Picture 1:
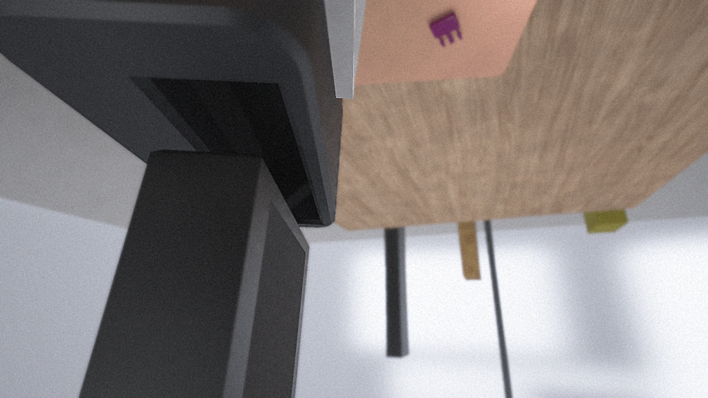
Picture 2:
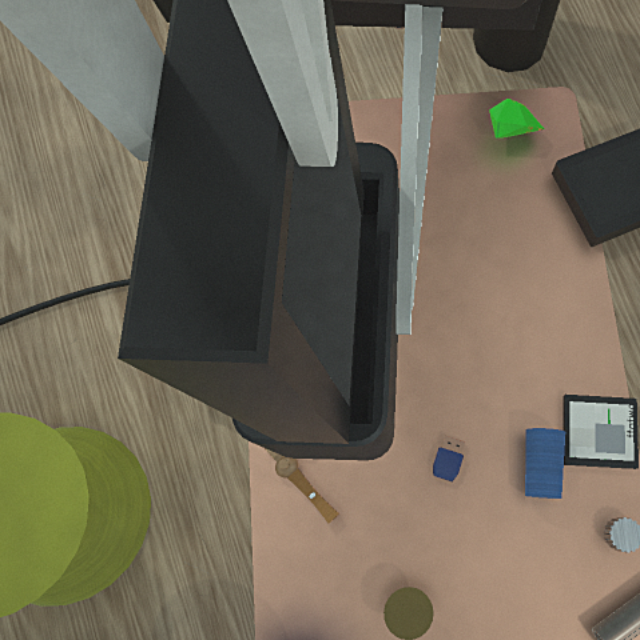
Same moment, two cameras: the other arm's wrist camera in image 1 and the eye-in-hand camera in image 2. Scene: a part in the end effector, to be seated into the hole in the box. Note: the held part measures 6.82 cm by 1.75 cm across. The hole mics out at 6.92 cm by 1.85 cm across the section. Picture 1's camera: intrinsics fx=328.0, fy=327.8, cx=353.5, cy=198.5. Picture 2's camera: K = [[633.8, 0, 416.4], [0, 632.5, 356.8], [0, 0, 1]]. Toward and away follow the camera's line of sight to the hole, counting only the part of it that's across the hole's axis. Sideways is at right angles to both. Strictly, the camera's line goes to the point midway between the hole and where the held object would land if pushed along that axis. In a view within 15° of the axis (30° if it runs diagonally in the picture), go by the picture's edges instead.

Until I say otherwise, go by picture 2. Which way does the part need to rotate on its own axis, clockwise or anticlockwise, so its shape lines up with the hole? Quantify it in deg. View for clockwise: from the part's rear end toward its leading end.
0.3 degrees anticlockwise

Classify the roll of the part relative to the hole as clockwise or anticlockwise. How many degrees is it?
0.3 degrees clockwise

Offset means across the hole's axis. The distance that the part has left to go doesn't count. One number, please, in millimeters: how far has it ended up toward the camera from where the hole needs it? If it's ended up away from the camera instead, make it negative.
+5.8 mm

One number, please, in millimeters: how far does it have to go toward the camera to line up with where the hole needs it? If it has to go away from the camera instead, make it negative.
-5.8 mm

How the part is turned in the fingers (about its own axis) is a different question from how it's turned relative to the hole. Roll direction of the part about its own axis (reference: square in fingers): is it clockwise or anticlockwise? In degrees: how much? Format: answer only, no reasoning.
0.0 degrees

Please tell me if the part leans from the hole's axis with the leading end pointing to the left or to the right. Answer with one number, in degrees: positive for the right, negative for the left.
0.0
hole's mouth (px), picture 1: [268, 182]
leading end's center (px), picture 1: [261, 213]
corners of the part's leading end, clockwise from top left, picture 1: [163, 149], [257, 154], [306, 242], [263, 240]
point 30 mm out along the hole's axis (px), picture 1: [248, 316]
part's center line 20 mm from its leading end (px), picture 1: [249, 294]
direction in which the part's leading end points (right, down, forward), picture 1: [0.05, -0.94, 0.34]
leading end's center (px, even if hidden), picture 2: [323, 311]
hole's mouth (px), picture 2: [339, 291]
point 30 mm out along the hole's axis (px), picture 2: [322, 245]
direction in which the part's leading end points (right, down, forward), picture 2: [0.01, 0.24, 0.97]
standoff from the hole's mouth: 5.3 mm
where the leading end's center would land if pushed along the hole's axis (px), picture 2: [326, 318]
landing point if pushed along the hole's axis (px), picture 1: [264, 193]

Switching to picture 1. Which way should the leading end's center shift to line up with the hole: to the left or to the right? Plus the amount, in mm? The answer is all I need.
0.6 mm right
